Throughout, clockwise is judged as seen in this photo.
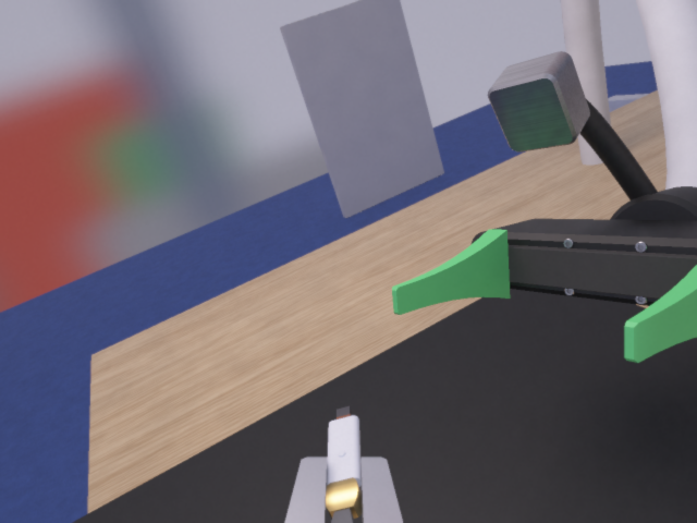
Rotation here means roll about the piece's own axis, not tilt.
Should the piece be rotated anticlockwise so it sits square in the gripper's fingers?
No

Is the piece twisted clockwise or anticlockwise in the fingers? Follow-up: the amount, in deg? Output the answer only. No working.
18° anticlockwise
